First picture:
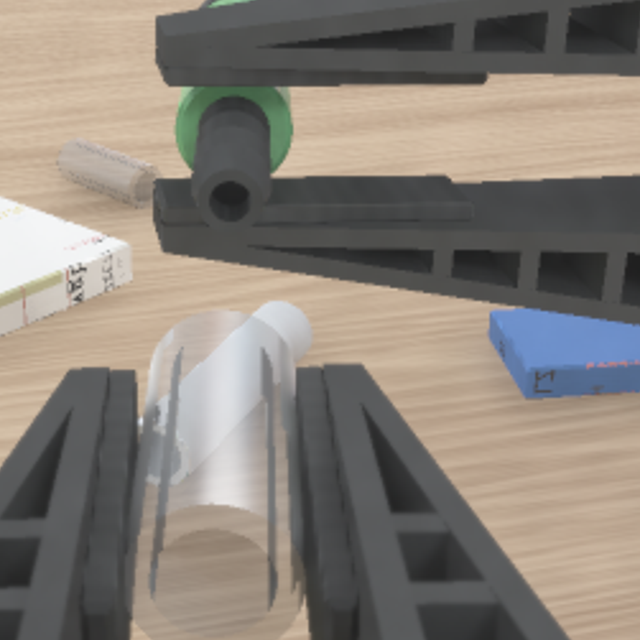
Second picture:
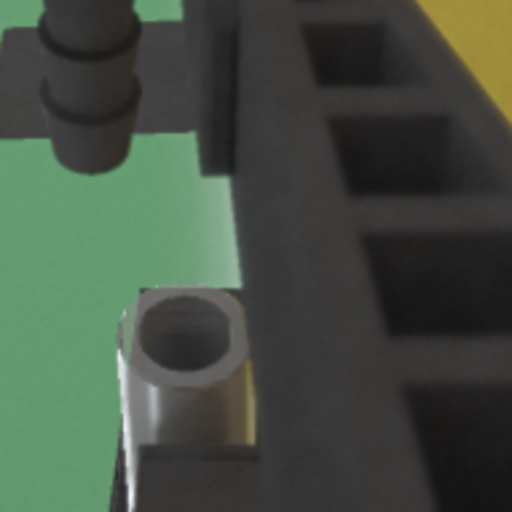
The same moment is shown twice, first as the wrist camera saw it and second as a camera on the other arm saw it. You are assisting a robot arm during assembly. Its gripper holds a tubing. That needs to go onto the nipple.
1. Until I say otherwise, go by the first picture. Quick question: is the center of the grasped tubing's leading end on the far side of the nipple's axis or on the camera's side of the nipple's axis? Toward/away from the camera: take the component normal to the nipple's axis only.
Far side
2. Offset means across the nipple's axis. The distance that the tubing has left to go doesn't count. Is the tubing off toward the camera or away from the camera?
away from the camera
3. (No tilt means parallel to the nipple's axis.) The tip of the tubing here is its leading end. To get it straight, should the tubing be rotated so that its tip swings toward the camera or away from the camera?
Away from the camera
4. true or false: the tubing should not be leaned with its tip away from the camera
false
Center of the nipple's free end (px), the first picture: (230, 201)
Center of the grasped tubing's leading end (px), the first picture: (222, 375)
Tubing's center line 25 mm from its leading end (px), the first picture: (215, 545)
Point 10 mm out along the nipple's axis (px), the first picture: (228, 237)
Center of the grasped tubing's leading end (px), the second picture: (185, 332)
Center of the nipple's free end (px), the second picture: (91, 147)
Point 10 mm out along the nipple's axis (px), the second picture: (93, 238)
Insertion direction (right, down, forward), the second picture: [-0.02, -0.81, -0.59]
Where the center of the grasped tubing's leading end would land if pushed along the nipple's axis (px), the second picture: (191, 145)
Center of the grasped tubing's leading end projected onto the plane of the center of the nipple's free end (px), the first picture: (227, 281)
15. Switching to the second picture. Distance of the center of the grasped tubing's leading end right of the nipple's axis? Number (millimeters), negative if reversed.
7
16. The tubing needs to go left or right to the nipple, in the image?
Left
